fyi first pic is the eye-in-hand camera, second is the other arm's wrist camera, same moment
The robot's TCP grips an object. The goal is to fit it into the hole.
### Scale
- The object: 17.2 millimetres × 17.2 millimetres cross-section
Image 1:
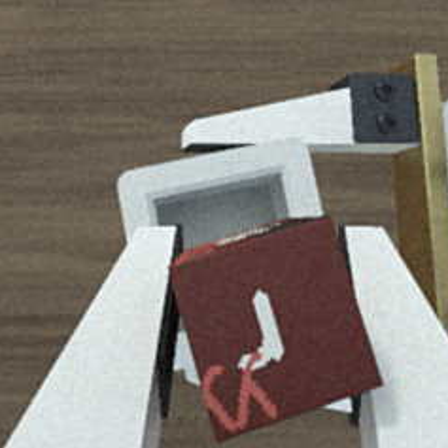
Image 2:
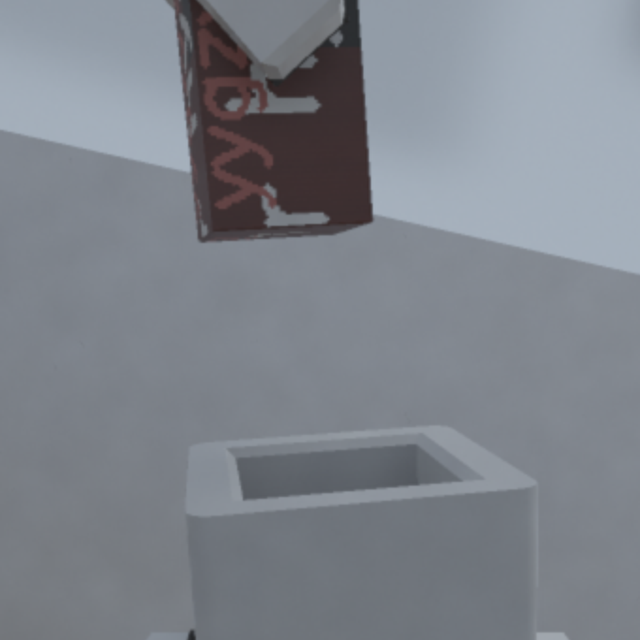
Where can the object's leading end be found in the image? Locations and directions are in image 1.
(250, 288)

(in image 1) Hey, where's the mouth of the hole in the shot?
(230, 250)

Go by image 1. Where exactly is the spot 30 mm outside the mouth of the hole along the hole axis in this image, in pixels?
(240, 250)

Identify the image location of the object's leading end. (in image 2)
(280, 233)

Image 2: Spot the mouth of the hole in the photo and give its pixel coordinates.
(341, 462)

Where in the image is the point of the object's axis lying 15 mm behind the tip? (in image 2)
(268, 95)

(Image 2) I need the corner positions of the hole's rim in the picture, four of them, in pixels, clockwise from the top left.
(234, 449), (416, 435), (471, 477), (243, 497)

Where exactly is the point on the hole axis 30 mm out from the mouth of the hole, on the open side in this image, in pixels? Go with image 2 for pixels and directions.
(330, 209)

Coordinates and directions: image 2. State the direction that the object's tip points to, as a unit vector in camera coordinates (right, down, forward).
[0.07, 0.98, 0.17]

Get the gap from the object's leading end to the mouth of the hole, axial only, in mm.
27.4 mm

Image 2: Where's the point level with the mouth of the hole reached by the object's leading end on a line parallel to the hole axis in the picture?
(293, 466)

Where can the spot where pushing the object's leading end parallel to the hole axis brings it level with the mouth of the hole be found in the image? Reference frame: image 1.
(239, 282)

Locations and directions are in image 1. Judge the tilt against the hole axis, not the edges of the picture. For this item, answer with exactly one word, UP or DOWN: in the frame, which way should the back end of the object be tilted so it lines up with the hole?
UP

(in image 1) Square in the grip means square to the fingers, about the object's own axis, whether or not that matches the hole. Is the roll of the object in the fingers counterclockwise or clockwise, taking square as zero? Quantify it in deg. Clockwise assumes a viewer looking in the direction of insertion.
Counterclockwise, 17 degrees

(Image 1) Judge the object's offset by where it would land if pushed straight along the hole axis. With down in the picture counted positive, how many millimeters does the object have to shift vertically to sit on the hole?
-5.7 mm

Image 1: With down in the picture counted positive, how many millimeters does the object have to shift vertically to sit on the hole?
-5.7 mm

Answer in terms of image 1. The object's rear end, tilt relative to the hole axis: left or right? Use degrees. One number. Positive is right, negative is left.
-1

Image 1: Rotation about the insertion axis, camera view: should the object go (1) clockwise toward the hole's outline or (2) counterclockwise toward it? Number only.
1

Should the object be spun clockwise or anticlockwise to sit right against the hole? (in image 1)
clockwise
